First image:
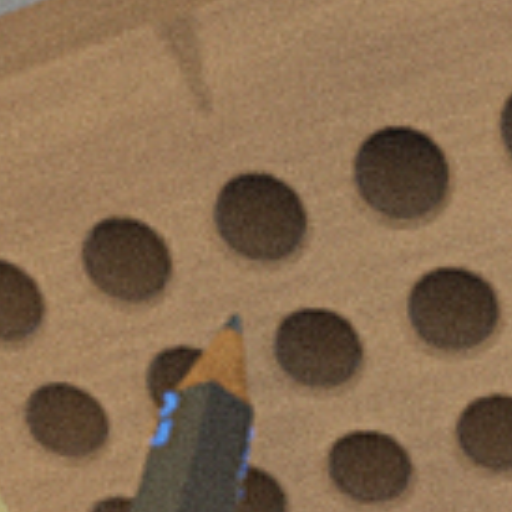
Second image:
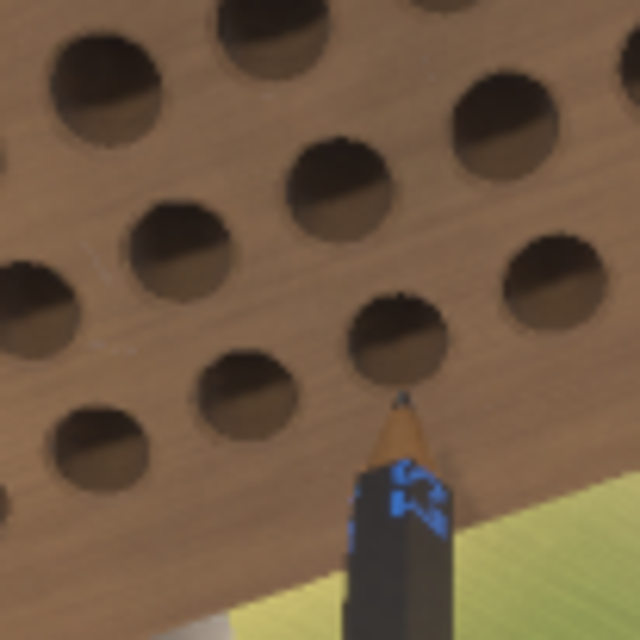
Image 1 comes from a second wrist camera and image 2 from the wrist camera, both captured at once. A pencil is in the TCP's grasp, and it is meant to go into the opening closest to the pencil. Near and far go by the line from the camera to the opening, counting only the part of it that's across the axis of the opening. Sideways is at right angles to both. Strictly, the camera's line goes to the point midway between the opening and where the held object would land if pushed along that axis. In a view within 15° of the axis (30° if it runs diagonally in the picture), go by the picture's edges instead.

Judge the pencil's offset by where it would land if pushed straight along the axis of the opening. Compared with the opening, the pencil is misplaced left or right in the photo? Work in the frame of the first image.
Right

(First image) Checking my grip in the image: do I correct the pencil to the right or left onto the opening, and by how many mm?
Left, 1.7 mm

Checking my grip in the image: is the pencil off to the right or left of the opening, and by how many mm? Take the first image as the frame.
Right, 1.7 mm

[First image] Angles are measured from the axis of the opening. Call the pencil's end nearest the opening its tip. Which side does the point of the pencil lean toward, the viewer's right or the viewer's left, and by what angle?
The viewer's left, 4.2°

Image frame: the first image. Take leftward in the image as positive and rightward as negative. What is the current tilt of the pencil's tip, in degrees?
4.2°

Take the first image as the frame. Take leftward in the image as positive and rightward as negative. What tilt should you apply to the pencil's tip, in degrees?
-4.2°

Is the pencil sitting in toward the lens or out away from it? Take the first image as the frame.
out
